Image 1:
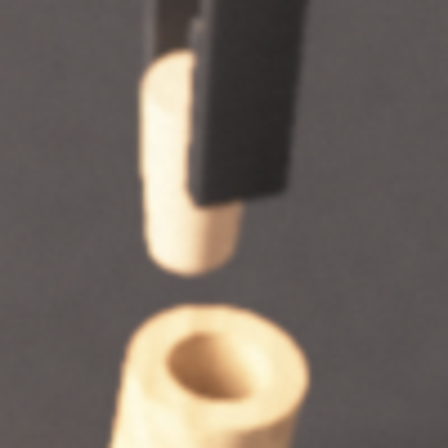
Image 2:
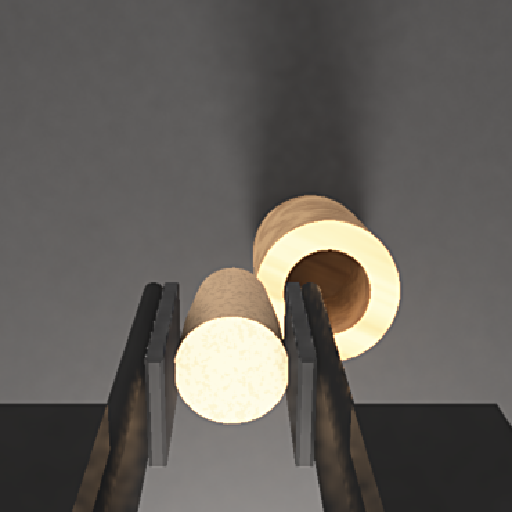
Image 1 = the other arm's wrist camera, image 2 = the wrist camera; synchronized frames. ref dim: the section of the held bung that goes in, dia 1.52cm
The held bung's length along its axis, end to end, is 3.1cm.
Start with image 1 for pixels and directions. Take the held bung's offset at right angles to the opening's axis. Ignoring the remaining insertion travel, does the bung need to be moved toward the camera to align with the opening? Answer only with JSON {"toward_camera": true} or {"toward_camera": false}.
{"toward_camera": true}

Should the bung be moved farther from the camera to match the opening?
No

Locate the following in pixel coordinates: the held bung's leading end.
[192, 243]

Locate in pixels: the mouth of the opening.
[216, 366]

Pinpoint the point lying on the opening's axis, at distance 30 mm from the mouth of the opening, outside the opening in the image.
[248, 215]

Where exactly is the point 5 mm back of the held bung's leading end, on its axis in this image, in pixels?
[193, 219]

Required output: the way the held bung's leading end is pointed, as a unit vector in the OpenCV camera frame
[0.08, 0.68, 0.72]

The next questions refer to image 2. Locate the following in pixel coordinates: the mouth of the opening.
[327, 292]

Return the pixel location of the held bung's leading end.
[232, 303]

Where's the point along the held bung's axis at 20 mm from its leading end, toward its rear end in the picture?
[231, 344]

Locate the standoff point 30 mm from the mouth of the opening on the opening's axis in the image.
[345, 333]

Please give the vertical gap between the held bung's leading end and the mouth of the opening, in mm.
10

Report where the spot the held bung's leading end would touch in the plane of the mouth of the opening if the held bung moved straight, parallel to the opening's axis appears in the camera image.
[233, 291]

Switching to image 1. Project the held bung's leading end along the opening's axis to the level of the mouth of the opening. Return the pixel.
[183, 292]
